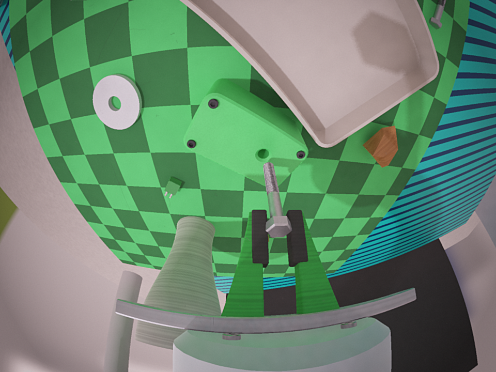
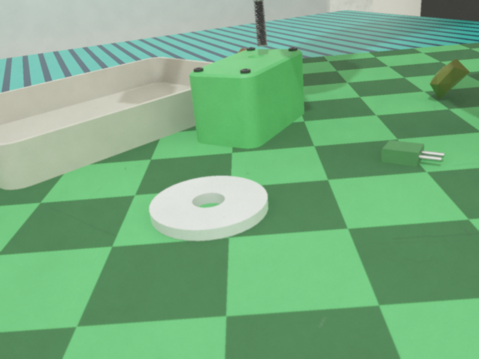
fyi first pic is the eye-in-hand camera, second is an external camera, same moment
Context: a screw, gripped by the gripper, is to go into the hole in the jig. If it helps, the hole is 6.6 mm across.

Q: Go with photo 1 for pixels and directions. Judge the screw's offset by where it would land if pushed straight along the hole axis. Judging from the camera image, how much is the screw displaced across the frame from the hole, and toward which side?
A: 1.9 mm toward the right
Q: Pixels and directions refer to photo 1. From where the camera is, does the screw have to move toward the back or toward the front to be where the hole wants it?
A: front
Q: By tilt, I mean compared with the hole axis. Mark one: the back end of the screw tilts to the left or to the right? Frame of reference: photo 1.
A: right
